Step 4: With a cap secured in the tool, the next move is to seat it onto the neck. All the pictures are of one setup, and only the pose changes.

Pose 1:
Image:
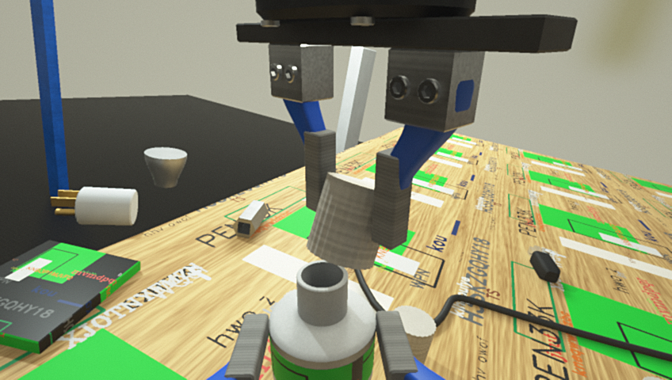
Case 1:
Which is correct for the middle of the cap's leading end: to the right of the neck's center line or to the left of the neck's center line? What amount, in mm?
5.8 mm right
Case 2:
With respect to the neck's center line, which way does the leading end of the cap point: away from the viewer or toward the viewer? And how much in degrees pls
15° toward
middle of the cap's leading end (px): (339, 254)
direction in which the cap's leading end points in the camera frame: [-0.28, 0.95, 0.12]

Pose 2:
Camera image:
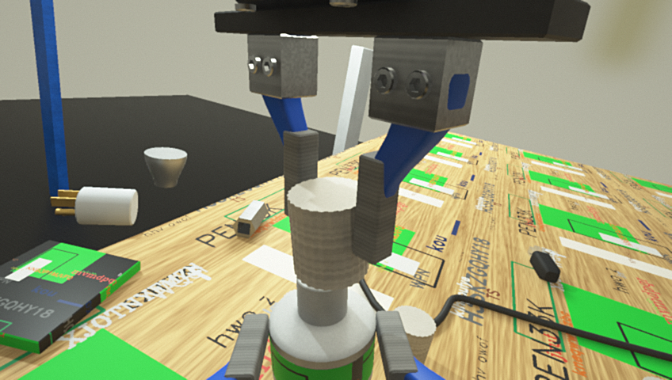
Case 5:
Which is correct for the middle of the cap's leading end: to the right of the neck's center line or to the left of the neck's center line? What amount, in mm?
2.9 mm right
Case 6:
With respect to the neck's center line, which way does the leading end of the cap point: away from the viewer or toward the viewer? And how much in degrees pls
1° away
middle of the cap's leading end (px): (331, 265)
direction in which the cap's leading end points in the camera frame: [0.03, 0.91, 0.42]

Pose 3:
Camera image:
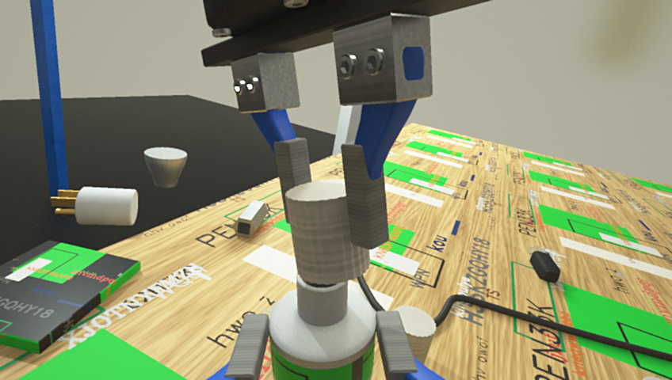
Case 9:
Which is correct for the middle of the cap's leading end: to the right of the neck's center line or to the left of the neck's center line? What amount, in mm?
3.7 mm right
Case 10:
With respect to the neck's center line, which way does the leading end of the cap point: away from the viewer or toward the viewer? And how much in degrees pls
8° toward
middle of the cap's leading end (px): (333, 265)
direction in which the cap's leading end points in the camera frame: [0.11, 0.96, 0.26]

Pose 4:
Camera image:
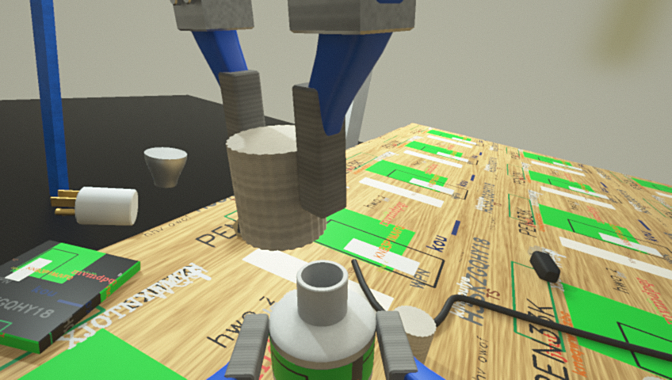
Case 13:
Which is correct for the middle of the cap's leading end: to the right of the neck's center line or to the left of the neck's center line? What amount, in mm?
10.8 mm left
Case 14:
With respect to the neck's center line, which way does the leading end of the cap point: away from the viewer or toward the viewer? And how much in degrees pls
2° away
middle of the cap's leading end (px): (284, 226)
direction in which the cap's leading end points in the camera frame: [0.03, 0.90, 0.43]

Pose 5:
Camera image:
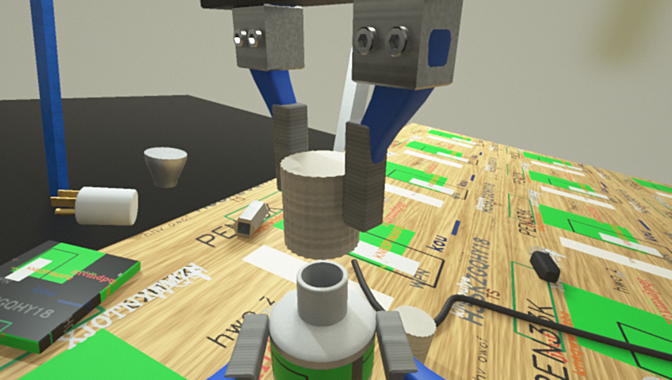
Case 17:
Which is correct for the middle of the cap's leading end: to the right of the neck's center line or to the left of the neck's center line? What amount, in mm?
0.0 mm
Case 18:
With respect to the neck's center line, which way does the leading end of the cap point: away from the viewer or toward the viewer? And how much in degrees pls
0°
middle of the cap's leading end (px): (322, 239)
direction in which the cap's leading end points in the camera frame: [-0.01, 0.92, 0.39]

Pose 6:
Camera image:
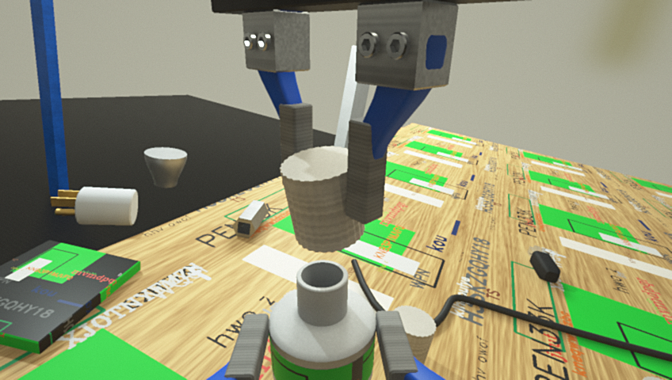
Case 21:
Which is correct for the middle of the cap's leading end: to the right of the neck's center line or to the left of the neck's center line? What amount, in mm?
2.6 mm right
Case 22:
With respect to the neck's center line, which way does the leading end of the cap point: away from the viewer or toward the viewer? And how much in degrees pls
7° away
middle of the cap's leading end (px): (329, 230)
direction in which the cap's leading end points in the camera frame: [0.13, 0.86, 0.50]

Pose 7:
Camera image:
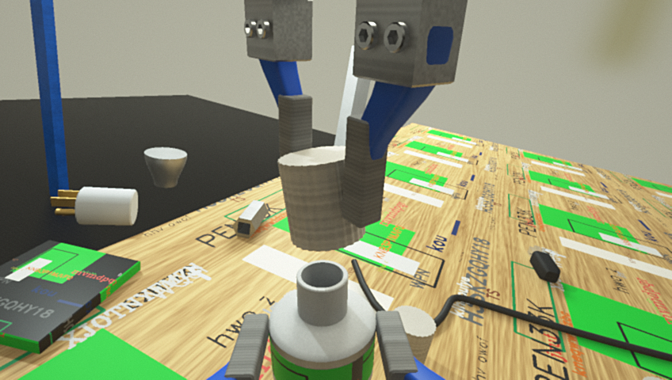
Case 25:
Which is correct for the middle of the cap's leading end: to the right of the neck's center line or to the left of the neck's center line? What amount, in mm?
2.0 mm right
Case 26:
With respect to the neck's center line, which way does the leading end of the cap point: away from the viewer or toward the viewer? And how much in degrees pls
5° toward
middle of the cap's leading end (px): (328, 233)
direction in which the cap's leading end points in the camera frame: [0.12, 0.94, 0.31]

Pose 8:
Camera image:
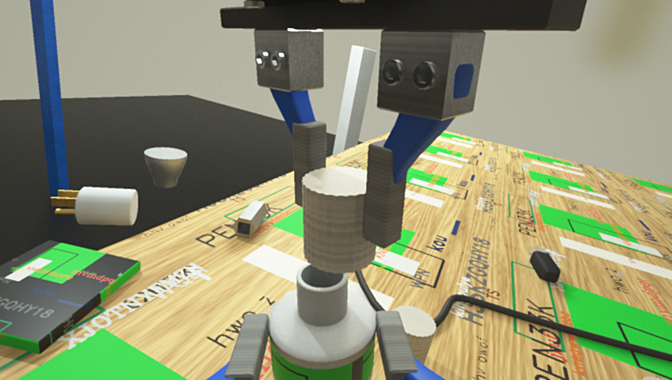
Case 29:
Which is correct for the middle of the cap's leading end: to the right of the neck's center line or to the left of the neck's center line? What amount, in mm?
5.6 mm right
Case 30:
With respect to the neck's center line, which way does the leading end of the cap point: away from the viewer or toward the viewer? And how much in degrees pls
0°
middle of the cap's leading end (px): (339, 251)
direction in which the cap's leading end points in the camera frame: [-0.01, 0.92, 0.40]
